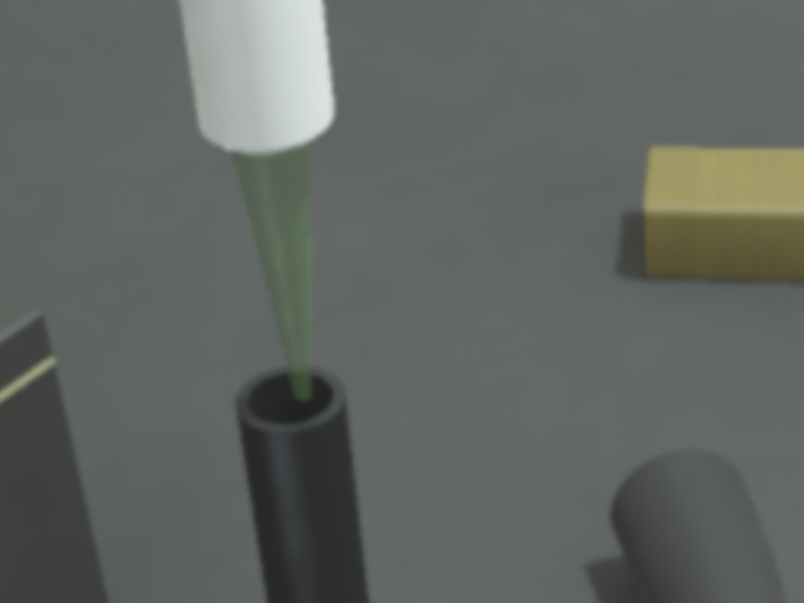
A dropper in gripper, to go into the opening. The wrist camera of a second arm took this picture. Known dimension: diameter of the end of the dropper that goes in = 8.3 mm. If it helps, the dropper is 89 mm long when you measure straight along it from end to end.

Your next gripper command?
Move the dropper 1.4 mm left and 2.7 mm farther from the camera. Then guide it straight in.
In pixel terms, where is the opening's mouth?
[290, 397]
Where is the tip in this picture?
[302, 395]
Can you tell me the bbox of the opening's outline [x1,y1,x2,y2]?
[246, 372, 334, 424]
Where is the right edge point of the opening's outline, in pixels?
[334, 392]
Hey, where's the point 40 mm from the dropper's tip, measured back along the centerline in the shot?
[260, 76]
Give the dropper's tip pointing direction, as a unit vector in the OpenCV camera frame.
[0.07, 0.78, 0.62]
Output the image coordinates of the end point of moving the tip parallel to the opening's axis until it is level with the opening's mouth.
[304, 410]
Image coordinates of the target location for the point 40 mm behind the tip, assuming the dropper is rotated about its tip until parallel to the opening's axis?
[260, 76]
